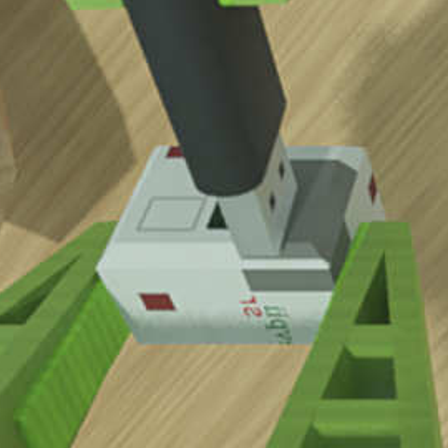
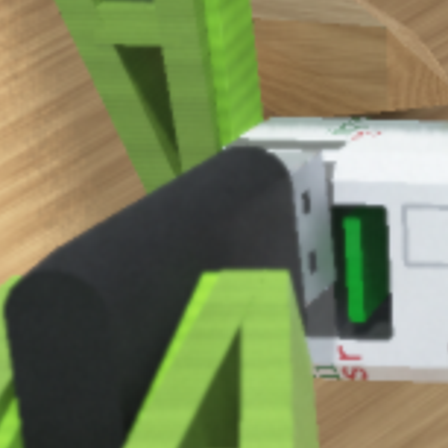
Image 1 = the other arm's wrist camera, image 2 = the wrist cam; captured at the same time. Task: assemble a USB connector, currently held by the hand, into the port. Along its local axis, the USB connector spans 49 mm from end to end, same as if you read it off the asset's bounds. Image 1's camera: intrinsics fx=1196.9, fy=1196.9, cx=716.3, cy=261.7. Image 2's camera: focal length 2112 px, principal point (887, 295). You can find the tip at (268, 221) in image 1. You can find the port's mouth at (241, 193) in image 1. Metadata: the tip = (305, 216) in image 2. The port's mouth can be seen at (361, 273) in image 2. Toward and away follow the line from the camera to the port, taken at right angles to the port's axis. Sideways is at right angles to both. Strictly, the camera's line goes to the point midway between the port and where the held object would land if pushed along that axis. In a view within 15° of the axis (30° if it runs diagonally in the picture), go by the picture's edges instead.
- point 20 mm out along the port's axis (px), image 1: (188, 59)
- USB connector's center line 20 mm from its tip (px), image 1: (223, 87)
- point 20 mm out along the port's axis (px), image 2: (295, 340)
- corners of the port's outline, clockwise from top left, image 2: (329, 203), (387, 204), (393, 341), (336, 339)
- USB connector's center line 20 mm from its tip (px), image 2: (223, 278)
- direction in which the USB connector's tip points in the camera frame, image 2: [0.06, -0.28, 0.96]
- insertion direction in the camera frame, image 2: [0.03, -0.28, 0.96]
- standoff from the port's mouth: 0.2 mm
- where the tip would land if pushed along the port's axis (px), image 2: (306, 215)
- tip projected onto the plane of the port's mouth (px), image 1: (269, 222)
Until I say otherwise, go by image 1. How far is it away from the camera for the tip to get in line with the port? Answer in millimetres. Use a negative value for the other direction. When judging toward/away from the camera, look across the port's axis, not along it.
6.7
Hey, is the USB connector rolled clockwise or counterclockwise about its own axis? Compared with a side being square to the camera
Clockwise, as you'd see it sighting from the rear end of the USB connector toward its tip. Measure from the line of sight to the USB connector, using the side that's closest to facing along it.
clockwise
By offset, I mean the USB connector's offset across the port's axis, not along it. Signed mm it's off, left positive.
-1.8 mm
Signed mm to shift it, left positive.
1.8 mm
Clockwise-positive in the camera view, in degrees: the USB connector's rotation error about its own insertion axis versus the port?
-3°
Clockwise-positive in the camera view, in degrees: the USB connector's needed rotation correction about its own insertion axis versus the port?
3°
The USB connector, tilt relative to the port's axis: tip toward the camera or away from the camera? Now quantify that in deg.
away, 1°
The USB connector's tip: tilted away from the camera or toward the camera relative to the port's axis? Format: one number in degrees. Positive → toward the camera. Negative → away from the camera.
-1
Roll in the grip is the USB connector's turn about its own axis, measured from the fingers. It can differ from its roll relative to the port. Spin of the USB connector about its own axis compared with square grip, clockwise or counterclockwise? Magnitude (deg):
0°
